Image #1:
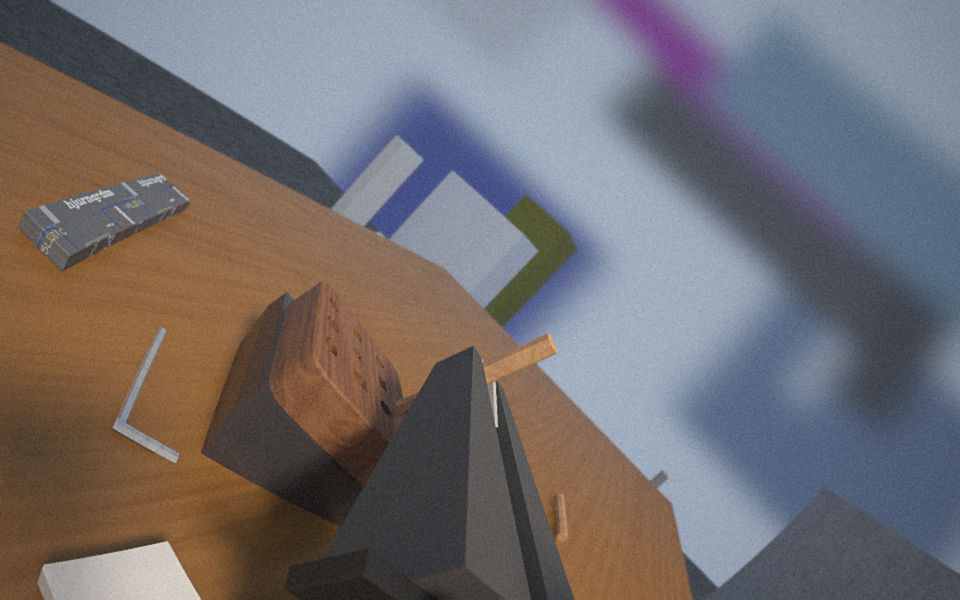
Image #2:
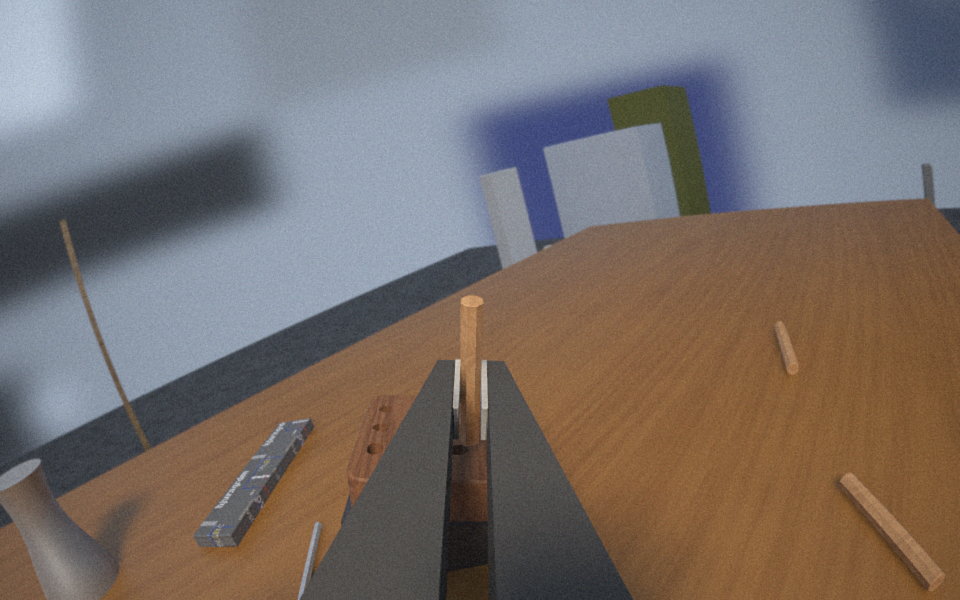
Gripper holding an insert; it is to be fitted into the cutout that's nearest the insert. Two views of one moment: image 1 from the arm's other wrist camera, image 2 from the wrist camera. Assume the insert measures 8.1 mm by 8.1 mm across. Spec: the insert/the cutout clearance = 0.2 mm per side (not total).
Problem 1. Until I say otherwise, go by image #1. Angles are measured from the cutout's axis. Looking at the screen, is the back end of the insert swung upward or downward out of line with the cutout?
downward

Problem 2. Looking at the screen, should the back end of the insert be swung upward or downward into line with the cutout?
upward

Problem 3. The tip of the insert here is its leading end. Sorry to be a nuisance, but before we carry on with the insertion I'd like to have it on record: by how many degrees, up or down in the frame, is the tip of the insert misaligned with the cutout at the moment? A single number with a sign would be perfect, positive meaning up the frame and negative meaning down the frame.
+7°

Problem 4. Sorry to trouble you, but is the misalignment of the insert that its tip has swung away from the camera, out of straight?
Yes

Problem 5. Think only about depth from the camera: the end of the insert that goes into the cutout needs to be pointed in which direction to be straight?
Toward the camera

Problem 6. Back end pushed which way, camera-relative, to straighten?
Away from the camera.

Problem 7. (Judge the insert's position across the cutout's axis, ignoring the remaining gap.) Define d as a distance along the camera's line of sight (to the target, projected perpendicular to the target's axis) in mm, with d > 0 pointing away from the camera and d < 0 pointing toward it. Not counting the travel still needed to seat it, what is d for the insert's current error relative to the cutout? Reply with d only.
3.4

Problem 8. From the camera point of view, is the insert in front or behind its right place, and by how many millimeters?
Behind, 3.4 mm

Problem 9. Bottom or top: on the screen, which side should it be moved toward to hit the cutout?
top
